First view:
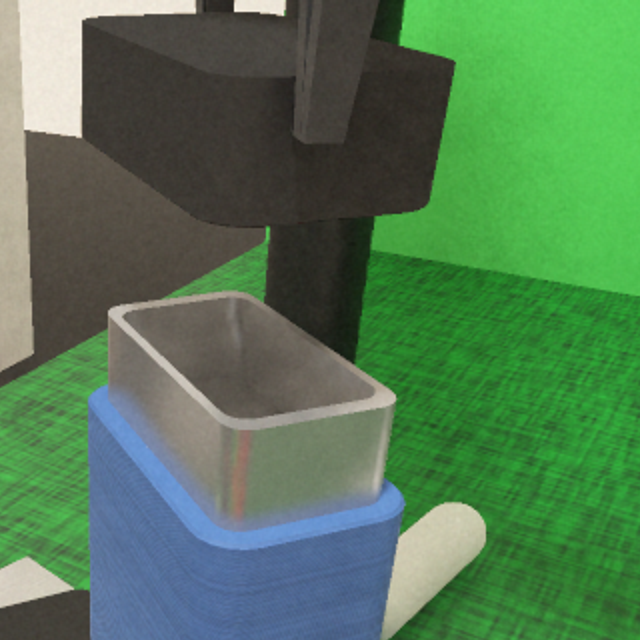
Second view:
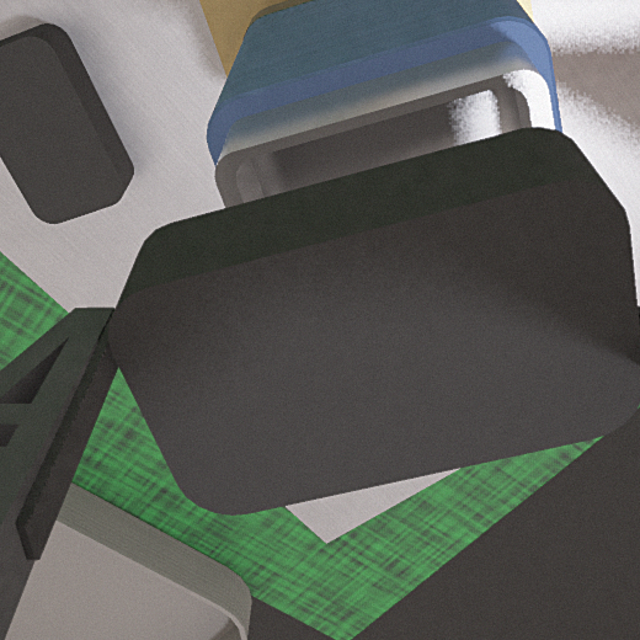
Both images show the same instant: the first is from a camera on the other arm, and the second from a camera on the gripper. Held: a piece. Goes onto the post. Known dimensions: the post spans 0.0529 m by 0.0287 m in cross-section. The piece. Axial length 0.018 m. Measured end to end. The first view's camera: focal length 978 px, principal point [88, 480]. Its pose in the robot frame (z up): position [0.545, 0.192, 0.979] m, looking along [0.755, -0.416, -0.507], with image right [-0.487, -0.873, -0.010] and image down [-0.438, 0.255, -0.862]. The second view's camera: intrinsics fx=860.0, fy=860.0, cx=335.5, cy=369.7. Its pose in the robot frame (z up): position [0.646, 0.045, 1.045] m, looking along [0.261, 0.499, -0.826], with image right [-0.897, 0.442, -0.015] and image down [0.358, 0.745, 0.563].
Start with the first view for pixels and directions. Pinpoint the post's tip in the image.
[238, 350]
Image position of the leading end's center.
[236, 165]
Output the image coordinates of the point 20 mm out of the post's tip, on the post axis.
[246, 229]
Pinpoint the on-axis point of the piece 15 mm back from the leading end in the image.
[245, 59]
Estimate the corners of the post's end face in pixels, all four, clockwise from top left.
[100, 307], [242, 288], [408, 402], [231, 434]
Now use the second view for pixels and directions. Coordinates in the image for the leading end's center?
[375, 295]
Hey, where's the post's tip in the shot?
[392, 198]
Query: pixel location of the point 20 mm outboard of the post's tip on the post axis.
[398, 254]
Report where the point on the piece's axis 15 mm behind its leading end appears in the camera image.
[381, 355]
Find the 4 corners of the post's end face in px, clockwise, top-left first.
[206, 159], [544, 62], [571, 235], [266, 312]
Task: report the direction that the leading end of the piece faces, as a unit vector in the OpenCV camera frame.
[-0.01, -0.55, 0.84]
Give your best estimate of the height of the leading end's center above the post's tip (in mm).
28.9 mm
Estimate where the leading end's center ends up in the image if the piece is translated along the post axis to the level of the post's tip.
[371, 207]
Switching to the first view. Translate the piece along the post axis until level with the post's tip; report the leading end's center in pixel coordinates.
[225, 342]
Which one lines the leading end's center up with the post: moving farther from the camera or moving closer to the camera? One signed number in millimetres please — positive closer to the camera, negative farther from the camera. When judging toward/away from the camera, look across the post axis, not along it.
3.1
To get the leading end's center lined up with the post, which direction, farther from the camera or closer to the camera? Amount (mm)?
Closer, 3.1 mm
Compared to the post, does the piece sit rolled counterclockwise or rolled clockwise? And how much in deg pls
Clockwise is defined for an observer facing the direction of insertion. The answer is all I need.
Clockwise, 1 degree
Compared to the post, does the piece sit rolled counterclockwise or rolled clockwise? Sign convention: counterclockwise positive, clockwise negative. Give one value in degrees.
-1
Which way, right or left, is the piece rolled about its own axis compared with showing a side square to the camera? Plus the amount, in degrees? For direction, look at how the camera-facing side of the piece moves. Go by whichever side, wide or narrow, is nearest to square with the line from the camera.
Right, 27 degrees
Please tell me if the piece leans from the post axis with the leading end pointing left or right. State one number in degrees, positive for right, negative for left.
-1
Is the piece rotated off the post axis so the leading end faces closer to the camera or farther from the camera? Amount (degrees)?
Farther, 1 degree
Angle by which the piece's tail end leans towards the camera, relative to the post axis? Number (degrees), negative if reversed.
1
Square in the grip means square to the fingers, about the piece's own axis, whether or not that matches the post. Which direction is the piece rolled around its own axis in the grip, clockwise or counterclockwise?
Counterclockwise
